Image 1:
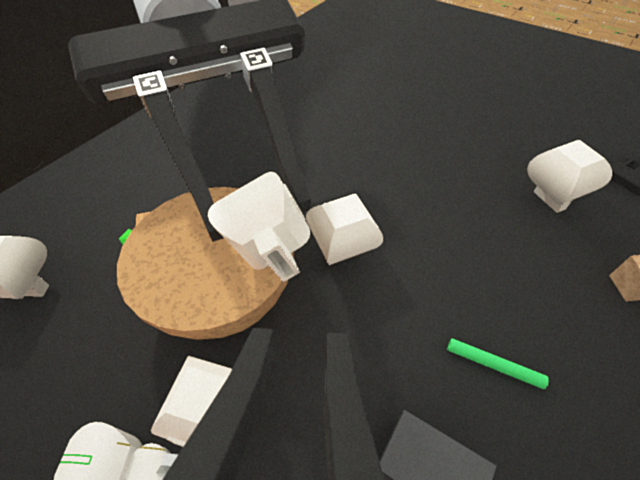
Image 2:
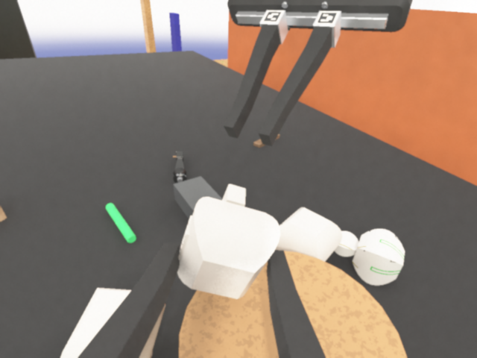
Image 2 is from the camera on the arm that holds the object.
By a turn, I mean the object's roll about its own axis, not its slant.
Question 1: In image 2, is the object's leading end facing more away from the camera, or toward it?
away
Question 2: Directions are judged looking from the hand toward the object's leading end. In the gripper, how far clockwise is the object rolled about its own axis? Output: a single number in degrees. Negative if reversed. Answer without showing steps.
+17
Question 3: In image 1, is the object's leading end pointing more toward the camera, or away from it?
toward
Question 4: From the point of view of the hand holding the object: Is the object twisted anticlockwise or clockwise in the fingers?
clockwise
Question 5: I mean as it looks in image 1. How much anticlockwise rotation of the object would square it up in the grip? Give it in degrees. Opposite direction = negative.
-17
